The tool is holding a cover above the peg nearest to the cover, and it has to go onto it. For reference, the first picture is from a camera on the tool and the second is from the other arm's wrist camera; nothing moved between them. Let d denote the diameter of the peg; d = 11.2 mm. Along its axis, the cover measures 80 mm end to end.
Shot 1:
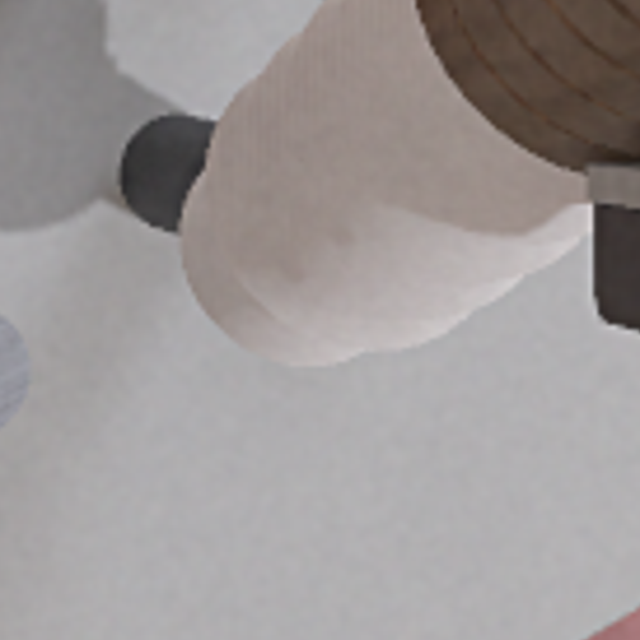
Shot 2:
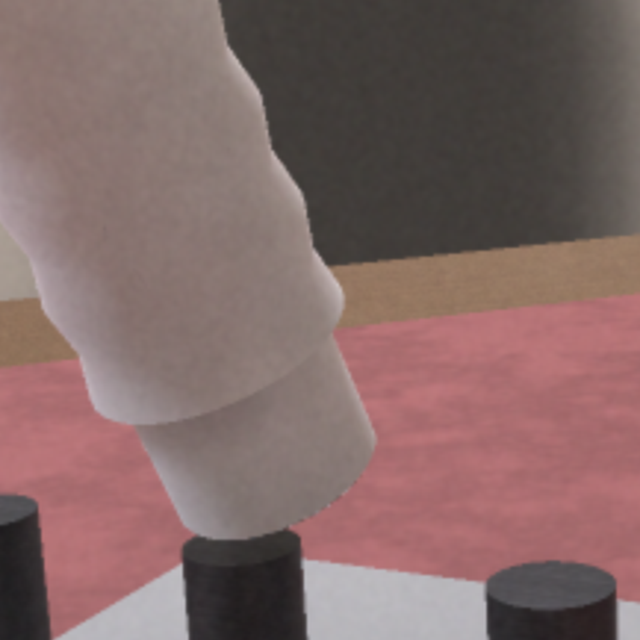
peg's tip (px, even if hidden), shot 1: [284, 201]
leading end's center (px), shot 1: [293, 250]
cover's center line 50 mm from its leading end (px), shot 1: [546, 38]
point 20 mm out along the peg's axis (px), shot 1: [385, 228]
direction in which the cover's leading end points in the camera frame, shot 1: [-0.18, 0.39, 0.90]
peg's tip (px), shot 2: [241, 544]
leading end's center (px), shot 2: [277, 473]
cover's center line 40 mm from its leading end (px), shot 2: [97, 88]
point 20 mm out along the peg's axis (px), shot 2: [225, 335]
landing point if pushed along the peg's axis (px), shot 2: [282, 540]
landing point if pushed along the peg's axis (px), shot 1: [263, 241]

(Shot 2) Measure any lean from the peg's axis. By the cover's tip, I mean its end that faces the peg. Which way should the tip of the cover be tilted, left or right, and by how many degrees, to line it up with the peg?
Left, 18 degrees

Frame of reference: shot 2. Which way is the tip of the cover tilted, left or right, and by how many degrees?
Right, 18 degrees

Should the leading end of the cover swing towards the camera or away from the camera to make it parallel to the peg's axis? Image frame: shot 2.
towards

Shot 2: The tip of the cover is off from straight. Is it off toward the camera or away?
away

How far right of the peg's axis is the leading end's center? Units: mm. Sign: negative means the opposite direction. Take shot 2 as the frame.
3.8
